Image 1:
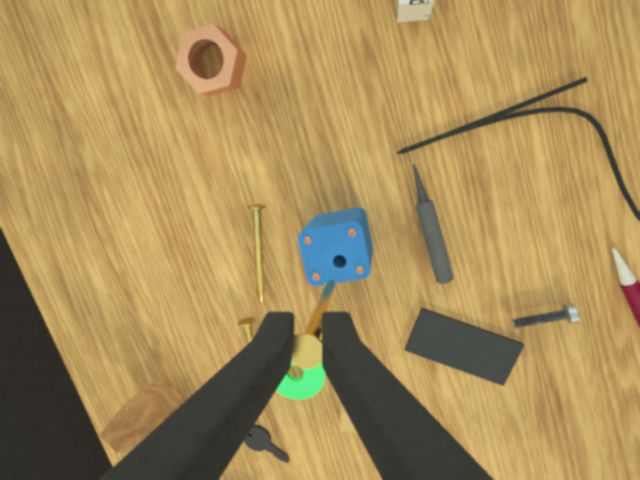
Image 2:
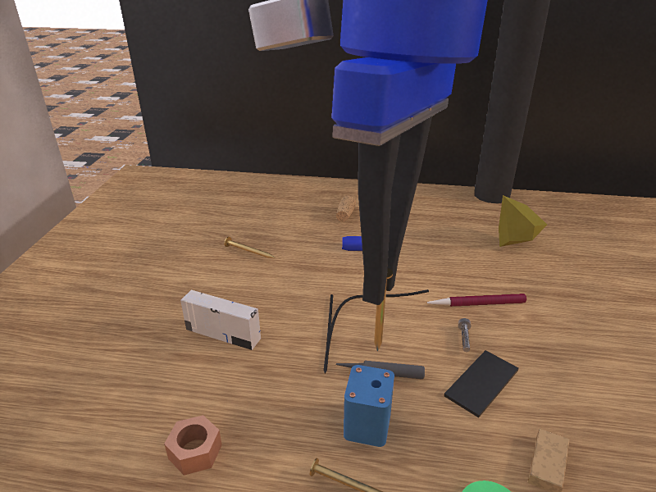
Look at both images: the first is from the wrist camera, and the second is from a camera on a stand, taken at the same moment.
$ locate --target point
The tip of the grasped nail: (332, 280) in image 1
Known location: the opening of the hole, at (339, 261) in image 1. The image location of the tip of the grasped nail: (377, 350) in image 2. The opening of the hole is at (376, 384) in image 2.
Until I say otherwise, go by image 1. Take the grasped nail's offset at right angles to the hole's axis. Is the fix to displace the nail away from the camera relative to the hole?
Yes

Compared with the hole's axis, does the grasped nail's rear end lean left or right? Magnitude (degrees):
0 degrees
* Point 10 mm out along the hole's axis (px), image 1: (337, 267)
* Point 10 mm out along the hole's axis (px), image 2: (376, 373)
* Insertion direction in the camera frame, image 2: [0.00, 0.84, 0.54]
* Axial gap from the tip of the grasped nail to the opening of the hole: 31 mm
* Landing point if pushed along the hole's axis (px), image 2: (375, 383)
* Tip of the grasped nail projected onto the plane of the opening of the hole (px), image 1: (340, 260)
